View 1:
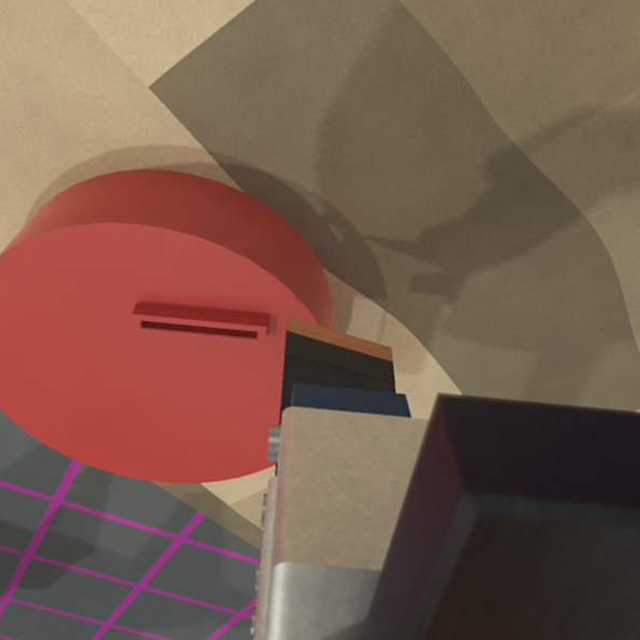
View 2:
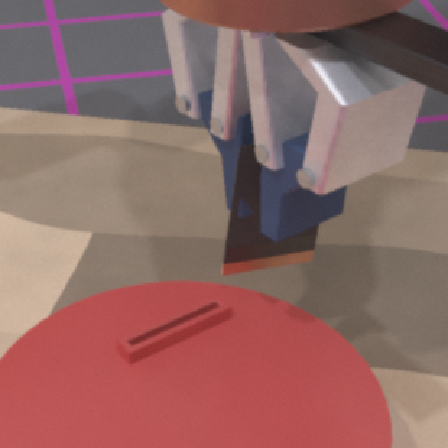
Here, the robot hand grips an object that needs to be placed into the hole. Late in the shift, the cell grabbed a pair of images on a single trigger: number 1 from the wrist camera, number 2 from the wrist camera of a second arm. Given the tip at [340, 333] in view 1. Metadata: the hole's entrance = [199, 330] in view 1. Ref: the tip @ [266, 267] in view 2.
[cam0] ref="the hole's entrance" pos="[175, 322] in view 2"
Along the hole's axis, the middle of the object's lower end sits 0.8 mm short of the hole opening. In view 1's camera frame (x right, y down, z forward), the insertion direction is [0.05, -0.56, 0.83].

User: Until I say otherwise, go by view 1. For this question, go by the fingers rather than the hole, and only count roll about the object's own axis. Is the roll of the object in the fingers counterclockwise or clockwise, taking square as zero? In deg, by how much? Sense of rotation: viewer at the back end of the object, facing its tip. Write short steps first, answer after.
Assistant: Across its tip, its midline runs from [288, 318] to [389, 348]
Square in the fingers, that would run from [284, 328] to [395, 338]
So it's rolled about 17° clockwise
So: 17° clockwise
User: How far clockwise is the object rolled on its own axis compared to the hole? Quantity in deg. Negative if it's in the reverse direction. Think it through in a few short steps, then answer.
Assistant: Across its tip, its midline runs from [288, 318] to [389, 348]
Matched to the hole, that would run from [284, 328] to [395, 338]
So it's rolled about 17° clockwise
So: 17
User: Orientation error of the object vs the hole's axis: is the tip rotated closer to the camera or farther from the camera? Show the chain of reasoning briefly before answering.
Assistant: Tip at [340, 333]
10 mm back along its center line: [340, 370]
If it were straight, that would be at [341, 366]
The difference has a component of 4.3 px farther from the camera
At about 3.32 px/mm, that's 4.3 / 3.32 = 1.3 mm
Its back end leans asin(1.3 / 10) = 7° that way, so its tip points closer to the camera
So: closer
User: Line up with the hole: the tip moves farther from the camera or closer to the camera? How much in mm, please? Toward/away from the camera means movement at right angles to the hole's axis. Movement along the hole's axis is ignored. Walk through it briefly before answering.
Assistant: View 1: tip at [340, 333], hole at [199, 330]
View 2: tip at [266, 267], hole at [175, 322]
Let g be the gap along the axis, d the offset away from view 1's camera, and s the offset to the right in view 1
s ≈ 32.3 mm
In view 1 it looks -7.1 mm out along the axis: 0.71 g + 0.7 d - 0.13 s = -7.1
In view 2 it looks 14.7 mm out along the axis: 0.76 g - 0.55 d + 0.35 s = 14.7
Solving: g = 0.8 mm, d = -5.0 mm
So: 5.0 mm farther
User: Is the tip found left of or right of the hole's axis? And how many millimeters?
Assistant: 32.3 mm right
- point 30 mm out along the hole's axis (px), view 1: [167, 442]
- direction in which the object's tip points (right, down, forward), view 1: [0.05, -0.66, 0.75]
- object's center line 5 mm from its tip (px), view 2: [269, 253]
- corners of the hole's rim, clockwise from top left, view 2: [127, 340], [215, 300], [221, 305], [132, 345]
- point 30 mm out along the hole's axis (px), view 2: [174, 225]
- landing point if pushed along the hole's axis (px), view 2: [266, 269]
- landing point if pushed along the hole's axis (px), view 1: [340, 331]
